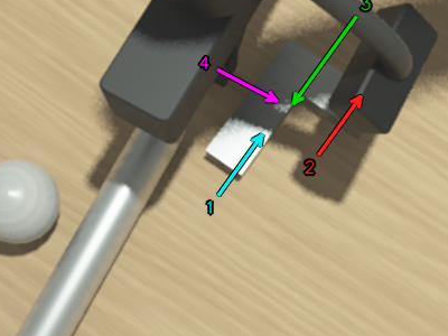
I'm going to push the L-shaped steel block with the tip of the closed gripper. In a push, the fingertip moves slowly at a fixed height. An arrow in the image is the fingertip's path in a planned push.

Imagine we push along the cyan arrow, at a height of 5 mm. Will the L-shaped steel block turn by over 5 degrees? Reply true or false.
false
